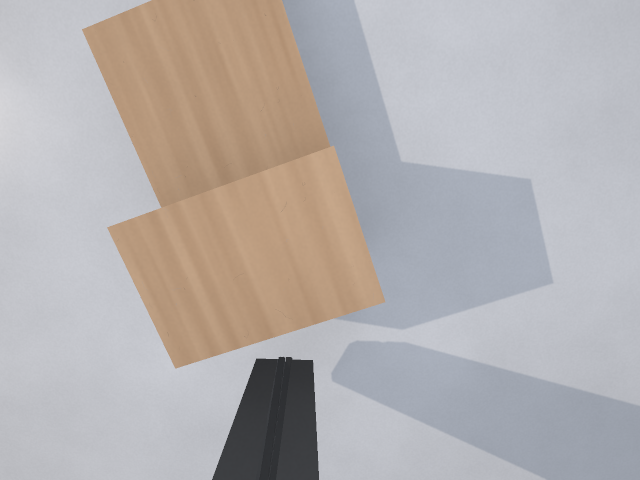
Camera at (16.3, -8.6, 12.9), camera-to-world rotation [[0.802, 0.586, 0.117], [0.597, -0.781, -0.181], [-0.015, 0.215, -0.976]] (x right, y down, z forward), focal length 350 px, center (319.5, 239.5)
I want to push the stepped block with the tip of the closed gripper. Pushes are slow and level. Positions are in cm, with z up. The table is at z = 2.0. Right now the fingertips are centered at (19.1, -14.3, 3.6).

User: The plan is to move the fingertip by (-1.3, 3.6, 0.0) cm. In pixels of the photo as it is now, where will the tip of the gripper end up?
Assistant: (322, 256)

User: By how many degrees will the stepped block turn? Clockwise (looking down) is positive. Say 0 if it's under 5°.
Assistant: -14

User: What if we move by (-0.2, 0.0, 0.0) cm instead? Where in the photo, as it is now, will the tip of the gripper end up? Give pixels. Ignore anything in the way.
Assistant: (281, 371)
